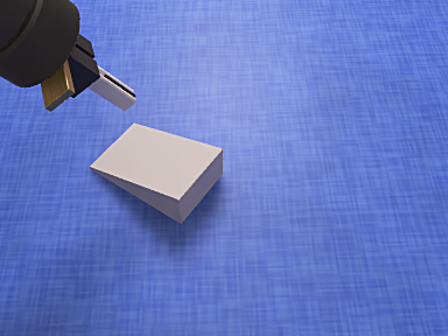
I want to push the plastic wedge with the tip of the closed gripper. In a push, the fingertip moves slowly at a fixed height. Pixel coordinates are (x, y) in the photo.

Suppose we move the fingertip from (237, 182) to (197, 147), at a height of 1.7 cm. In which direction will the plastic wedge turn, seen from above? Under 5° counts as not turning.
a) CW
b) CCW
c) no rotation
b
